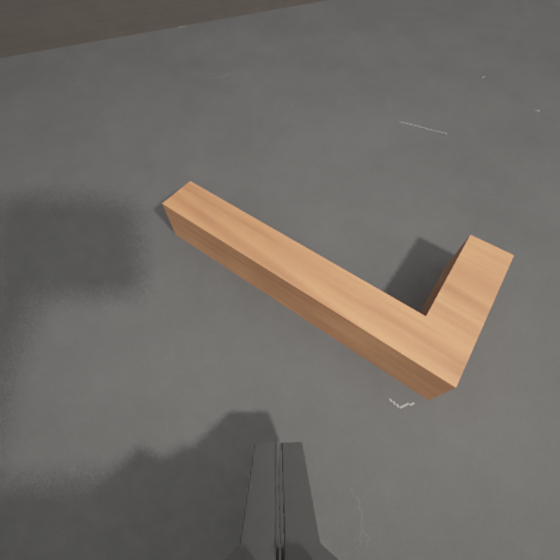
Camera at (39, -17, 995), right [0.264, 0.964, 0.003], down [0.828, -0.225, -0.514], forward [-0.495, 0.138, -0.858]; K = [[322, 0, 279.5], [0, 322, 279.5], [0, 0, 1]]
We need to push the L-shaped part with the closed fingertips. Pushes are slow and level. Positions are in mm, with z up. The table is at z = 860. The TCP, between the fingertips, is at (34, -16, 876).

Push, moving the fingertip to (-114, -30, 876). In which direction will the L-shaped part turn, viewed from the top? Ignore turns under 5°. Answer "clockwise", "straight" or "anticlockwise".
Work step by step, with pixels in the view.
The push goes from (278, 453) to (182, 165).
In the view, it goes mostly up.
The center of mass is at (337, 283). Projected to the push's height, it's at (338, 278).
The push's line passes left of the center of mass.
Pushing up, left of the center of mass, turns it clockwise.
Answer: clockwise

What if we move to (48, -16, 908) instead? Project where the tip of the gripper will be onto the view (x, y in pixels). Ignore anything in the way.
(295, 517)

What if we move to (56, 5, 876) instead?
(365, 514)

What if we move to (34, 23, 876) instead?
(387, 419)
